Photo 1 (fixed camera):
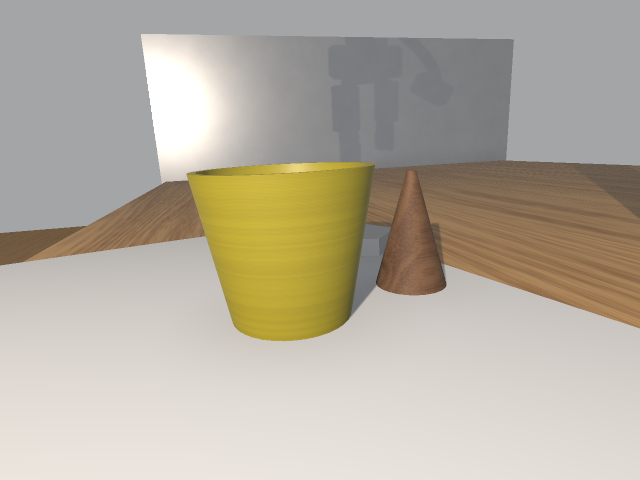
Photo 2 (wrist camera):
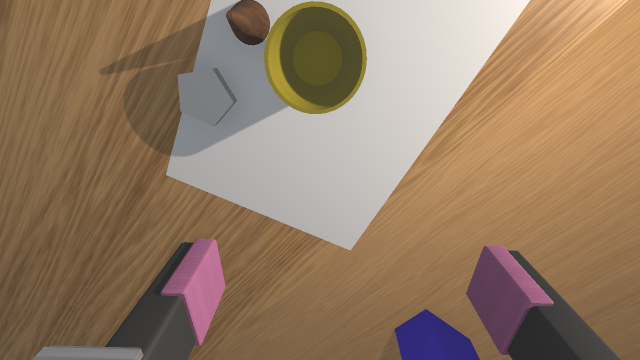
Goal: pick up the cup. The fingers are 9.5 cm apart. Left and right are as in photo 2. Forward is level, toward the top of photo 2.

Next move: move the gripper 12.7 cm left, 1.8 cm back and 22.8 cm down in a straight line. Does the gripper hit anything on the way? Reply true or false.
false
